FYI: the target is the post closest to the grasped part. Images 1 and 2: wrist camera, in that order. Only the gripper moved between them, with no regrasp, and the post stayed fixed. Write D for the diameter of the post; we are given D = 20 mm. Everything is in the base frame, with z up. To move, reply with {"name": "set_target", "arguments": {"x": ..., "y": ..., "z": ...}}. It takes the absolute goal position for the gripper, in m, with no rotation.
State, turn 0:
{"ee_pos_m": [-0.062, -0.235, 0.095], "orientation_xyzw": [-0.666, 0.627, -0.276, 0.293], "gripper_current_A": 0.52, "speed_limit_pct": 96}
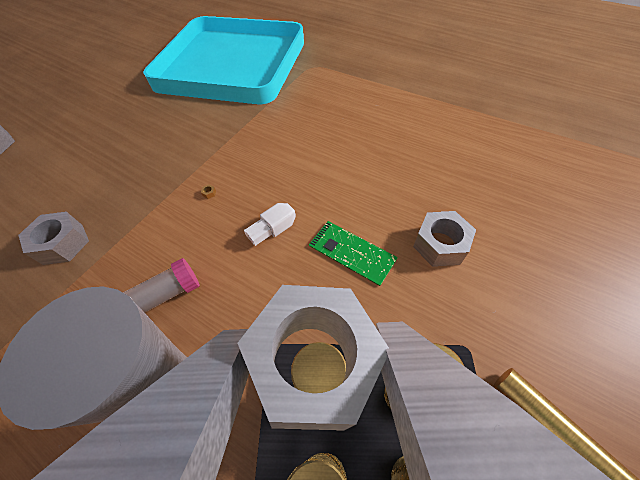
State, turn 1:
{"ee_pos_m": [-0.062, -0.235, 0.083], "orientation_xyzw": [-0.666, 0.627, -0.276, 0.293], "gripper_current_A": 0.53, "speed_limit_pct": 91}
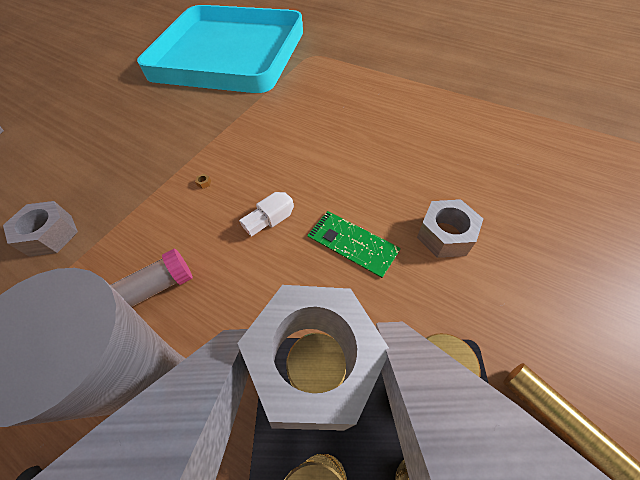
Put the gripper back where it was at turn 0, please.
{"name": "set_target", "arguments": {"x": -0.062, "y": -0.235, "z": 0.095}}

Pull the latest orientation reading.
[-0.666, 0.627, -0.276, 0.293]
